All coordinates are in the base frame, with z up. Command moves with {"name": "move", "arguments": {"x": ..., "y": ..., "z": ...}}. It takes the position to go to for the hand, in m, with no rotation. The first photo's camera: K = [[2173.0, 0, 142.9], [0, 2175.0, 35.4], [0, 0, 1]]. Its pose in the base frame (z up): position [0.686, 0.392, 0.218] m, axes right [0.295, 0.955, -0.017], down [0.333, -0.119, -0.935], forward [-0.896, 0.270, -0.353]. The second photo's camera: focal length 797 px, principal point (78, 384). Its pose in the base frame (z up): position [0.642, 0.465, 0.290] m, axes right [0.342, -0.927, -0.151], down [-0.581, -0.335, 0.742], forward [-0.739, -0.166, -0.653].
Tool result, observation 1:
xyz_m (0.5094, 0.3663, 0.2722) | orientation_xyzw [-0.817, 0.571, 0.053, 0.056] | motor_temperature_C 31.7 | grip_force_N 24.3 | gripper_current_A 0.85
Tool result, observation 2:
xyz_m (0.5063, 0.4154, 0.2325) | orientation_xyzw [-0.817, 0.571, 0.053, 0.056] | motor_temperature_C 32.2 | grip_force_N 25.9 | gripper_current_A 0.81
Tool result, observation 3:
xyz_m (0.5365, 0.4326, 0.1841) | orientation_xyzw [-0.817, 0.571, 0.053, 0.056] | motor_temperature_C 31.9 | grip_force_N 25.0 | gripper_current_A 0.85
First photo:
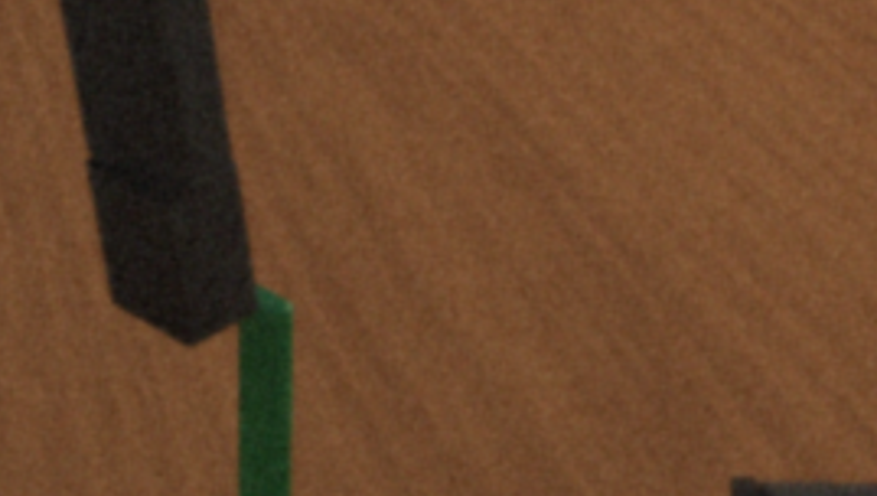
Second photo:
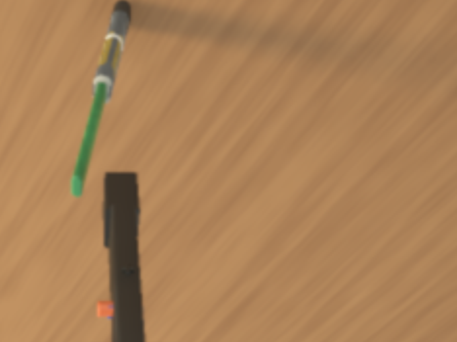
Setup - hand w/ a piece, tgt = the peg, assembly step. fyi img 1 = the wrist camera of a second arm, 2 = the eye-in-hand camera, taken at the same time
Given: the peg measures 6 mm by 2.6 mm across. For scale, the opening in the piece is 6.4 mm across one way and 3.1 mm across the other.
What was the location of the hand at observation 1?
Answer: (0.5094, 0.3663, 0.2722)

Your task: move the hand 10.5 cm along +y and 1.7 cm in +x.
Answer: {"name": "move", "arguments": {"x": 0.5535, "y": 0.5376, "z": 0.1841}}

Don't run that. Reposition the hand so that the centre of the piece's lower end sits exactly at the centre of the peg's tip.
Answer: {"name": "move", "arguments": {"x": 0.5306, "y": 0.4417, "z": 0.1808}}
